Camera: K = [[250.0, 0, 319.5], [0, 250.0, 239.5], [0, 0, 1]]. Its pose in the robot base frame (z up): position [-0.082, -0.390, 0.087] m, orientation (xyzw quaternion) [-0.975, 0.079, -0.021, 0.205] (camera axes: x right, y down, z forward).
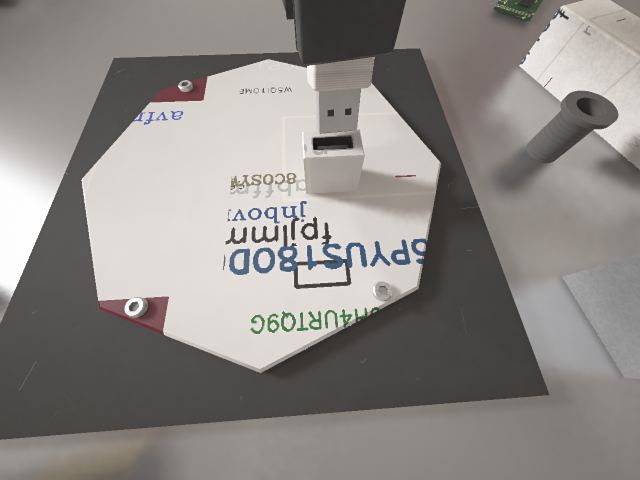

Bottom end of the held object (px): (336, 129)
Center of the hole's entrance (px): (332, 143)
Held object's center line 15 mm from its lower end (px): (339, 72)
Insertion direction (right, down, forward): [-0.01, 0.40, 0.92]
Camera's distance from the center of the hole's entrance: 8.4 cm
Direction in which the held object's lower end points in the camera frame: [0.00, 0.71, 0.71]
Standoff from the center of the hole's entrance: 2.4 mm
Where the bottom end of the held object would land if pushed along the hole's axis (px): (335, 135)

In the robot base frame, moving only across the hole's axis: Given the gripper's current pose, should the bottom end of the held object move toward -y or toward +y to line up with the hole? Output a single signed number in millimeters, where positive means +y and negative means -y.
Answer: -3.0

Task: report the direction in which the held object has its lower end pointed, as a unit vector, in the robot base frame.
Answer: [-0.05, -0.36, -0.93]

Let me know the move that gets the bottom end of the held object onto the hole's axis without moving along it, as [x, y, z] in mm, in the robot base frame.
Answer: [-1.6, -3.0, 0.0]

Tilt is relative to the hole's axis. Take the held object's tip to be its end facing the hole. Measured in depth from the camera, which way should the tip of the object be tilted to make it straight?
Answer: Away from the camera

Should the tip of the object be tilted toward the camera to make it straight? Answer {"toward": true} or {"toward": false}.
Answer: {"toward": false}

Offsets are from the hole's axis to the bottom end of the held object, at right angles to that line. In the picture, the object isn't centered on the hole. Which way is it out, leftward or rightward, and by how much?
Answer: Rightward, 0.8 mm

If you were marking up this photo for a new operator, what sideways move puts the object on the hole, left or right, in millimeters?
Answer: Left, 0.8 mm

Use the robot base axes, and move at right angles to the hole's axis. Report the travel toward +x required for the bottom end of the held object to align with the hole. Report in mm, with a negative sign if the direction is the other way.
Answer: -1.6

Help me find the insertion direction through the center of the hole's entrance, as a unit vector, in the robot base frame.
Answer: [0.00, 0.00, -1.00]

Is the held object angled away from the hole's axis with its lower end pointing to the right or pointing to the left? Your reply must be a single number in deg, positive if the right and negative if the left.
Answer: 2

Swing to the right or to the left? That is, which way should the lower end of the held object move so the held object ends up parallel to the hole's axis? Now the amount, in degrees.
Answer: Left, 2°

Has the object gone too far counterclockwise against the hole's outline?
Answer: Yes

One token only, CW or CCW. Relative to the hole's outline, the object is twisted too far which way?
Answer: CCW

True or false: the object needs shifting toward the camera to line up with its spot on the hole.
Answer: True
